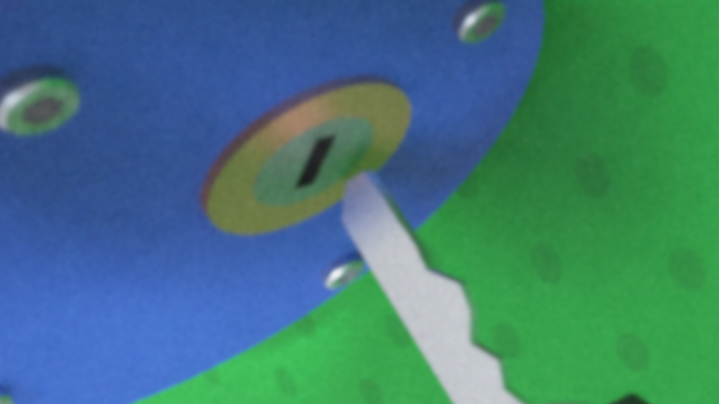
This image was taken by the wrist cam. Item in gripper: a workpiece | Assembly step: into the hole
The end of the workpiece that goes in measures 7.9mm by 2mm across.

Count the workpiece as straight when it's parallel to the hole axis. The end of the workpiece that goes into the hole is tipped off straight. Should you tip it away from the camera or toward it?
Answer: away
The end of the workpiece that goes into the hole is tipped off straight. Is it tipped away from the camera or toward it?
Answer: toward
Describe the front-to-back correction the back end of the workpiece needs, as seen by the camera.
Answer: Leaning toward the camera
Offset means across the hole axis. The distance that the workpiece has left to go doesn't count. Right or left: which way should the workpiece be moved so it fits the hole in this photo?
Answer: left
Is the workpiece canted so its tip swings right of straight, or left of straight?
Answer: Right
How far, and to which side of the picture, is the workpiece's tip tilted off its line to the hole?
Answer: 8° to the right
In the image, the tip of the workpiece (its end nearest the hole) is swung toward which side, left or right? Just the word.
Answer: right
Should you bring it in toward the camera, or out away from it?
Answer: In toward the camera
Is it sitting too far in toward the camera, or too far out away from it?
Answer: Too far out away from it
